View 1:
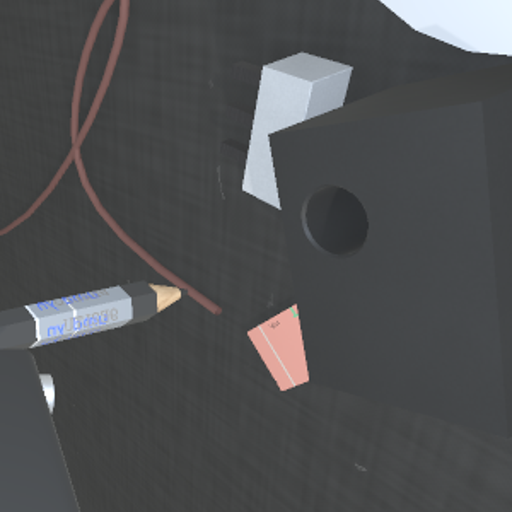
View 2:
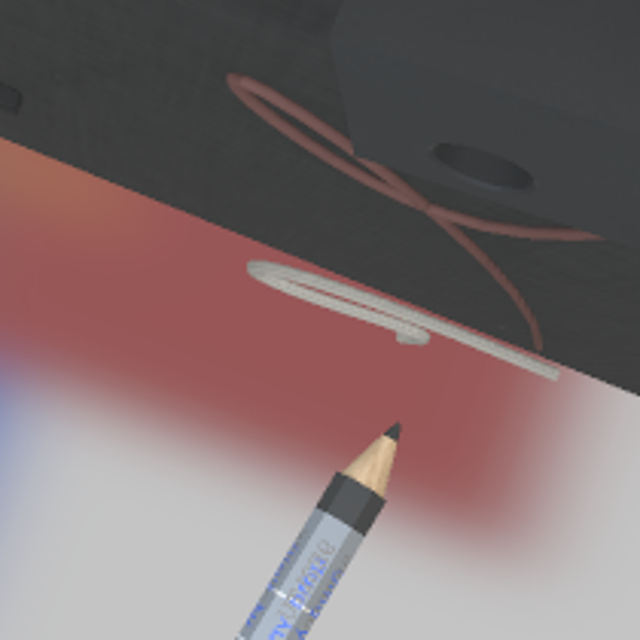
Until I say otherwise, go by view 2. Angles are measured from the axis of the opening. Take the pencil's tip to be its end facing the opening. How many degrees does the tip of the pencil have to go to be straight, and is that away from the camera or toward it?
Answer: 4°, toward the camera
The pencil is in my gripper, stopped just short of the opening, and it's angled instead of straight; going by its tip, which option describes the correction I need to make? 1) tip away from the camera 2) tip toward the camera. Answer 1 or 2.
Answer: 2
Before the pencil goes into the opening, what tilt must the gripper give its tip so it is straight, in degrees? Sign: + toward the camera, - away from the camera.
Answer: +4°
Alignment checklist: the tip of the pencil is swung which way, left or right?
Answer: right
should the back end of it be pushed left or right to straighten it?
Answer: right
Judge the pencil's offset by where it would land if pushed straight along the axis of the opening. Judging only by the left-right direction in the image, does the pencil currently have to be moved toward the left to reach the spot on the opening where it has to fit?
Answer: Yes
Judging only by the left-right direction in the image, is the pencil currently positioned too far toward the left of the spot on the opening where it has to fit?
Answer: No
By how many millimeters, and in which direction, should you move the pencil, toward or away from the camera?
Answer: 0.8 mm away from the camera
